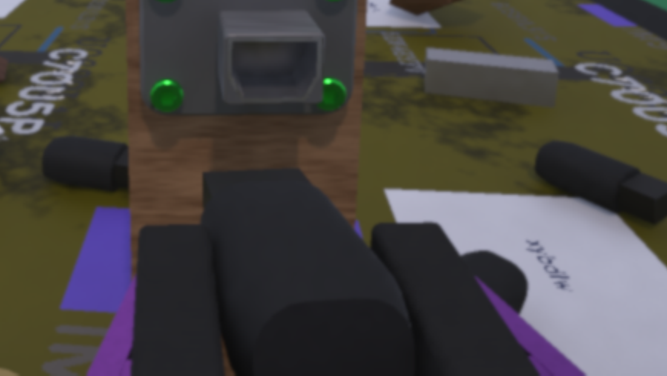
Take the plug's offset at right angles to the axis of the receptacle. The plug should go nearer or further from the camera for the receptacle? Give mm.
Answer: Nearer, 9.4 mm.
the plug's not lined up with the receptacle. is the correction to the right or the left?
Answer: to the right
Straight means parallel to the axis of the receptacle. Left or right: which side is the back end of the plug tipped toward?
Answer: Right
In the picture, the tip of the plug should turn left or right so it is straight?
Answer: right
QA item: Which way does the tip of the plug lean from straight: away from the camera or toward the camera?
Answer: The tip leans 8° away from the camera.
